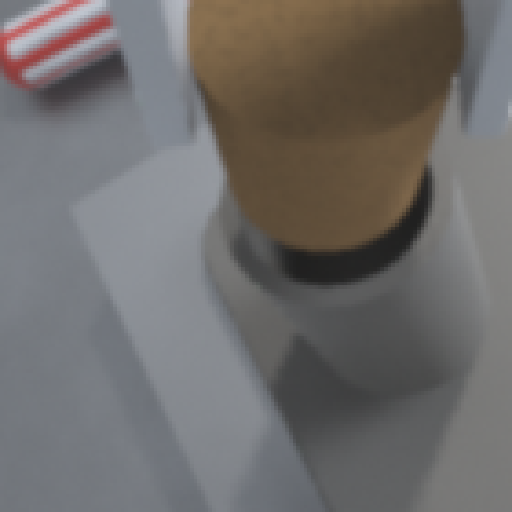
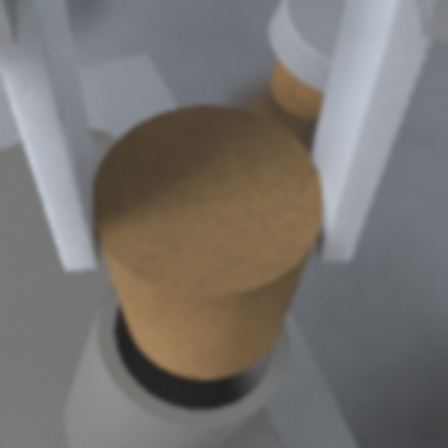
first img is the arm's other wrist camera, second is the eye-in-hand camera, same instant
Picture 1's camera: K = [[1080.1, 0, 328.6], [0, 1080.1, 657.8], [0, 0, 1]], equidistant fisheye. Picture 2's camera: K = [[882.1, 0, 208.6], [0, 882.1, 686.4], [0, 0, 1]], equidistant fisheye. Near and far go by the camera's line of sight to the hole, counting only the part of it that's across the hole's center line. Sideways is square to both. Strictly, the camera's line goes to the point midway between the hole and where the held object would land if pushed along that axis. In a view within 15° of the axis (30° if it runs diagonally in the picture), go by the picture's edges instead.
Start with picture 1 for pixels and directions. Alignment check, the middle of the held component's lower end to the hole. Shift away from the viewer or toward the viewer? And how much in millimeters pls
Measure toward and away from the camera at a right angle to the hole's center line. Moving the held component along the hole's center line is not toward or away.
Away, 0.8 mm

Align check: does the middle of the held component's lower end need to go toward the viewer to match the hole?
No
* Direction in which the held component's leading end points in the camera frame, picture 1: [-0.01, -0.01, 1.00]
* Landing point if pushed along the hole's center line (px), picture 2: (189, 331)
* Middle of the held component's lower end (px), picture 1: (323, 164)
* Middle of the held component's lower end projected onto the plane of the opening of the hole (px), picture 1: (342, 196)

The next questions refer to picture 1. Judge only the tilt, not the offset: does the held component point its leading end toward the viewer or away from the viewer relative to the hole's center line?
Away
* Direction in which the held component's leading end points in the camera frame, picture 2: [-0.01, -0.01, 1.00]
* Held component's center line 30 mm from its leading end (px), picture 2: (207, 203)
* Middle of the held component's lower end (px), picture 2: (205, 306)
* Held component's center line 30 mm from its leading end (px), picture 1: (325, 33)
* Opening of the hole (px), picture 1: (334, 194)
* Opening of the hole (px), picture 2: (195, 333)
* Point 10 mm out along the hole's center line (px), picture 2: (211, 309)

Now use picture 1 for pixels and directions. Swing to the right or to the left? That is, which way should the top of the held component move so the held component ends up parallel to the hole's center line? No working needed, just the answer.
Left

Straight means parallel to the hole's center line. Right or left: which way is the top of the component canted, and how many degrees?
Right, 12 degrees

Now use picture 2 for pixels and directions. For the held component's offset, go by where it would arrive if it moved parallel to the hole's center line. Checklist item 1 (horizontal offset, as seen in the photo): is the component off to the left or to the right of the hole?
Left

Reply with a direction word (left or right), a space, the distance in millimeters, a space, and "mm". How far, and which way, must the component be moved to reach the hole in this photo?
right 1.0 mm
